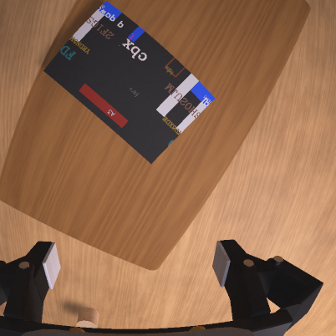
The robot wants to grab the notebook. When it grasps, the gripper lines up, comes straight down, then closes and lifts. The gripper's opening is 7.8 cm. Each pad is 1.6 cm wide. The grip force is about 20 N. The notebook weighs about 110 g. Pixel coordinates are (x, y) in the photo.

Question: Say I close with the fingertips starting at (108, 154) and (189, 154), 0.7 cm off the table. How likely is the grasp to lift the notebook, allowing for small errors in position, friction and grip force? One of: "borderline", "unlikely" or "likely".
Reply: unlikely
